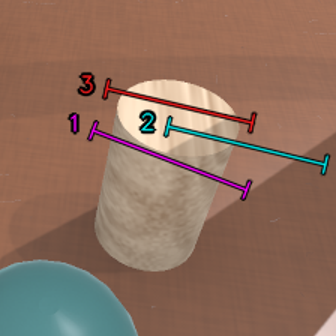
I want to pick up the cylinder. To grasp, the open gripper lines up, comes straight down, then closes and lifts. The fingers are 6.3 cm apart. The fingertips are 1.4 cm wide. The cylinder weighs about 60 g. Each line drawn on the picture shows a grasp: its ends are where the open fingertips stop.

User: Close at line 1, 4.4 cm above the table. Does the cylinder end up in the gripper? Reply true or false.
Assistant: true
